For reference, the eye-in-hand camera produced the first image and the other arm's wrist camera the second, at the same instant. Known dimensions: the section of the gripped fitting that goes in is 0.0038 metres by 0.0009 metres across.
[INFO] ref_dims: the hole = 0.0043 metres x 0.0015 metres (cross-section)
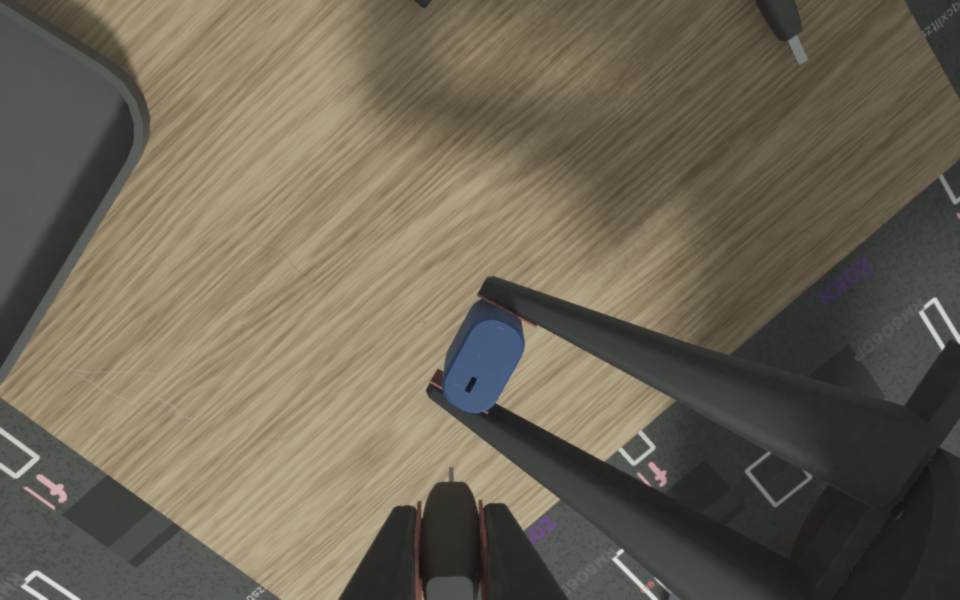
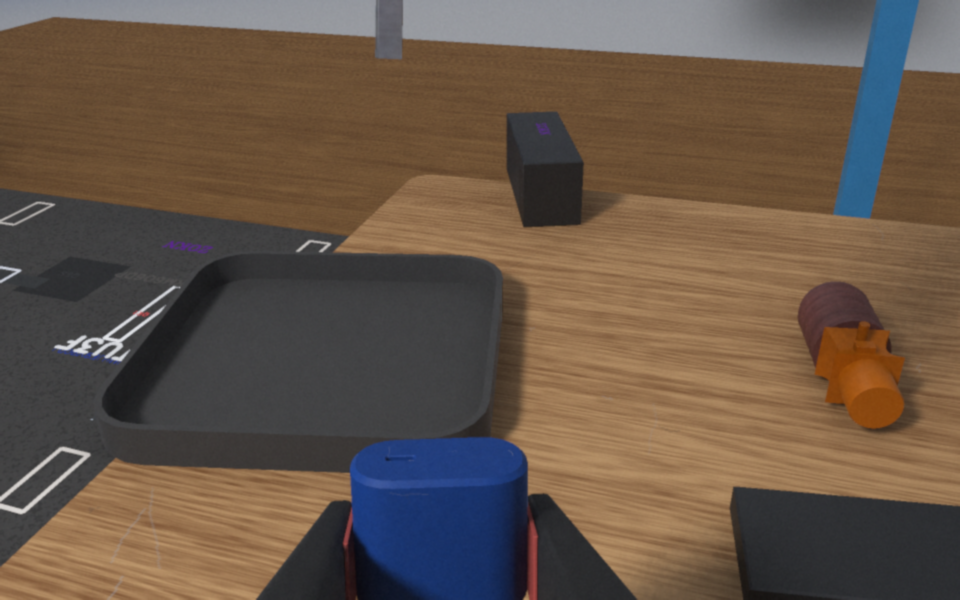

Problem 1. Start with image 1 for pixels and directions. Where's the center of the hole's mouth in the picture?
(470, 384)
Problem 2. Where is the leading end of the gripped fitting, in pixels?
(451, 475)
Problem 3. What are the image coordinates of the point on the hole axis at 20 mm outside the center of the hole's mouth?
(469, 412)
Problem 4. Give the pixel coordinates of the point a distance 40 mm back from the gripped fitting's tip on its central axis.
(450, 582)
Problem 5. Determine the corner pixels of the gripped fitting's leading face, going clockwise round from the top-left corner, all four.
(448, 466), (453, 466), (453, 484), (449, 484)
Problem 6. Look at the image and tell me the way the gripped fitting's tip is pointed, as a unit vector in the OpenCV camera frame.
[-0.03, -0.19, 0.98]
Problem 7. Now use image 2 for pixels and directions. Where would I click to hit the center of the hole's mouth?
(400, 457)
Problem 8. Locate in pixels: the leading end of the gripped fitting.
(388, 58)
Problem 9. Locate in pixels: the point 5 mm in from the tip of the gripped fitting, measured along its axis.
(389, 20)
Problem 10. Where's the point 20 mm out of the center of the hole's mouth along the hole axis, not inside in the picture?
(395, 332)
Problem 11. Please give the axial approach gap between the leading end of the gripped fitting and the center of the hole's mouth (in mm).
58.7 mm
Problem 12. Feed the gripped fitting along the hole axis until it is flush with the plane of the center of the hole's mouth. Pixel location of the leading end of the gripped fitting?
(402, 448)
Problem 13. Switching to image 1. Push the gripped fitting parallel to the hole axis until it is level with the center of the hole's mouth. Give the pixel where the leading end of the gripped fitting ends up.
(459, 378)
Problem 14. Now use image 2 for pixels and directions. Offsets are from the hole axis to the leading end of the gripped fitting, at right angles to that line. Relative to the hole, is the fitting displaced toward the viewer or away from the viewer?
Away from the viewer
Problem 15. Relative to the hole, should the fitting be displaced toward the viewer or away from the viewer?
Toward the viewer
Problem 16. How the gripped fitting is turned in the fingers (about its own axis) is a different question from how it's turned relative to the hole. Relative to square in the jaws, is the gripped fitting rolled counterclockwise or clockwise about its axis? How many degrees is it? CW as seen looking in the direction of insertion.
0°
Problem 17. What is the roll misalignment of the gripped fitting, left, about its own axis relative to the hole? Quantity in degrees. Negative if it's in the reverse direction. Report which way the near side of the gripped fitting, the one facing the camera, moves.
-28
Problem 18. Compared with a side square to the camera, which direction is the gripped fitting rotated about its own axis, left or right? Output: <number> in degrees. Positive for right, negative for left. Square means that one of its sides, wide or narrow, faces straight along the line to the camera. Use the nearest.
26
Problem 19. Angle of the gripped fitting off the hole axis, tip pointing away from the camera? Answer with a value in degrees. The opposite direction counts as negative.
1
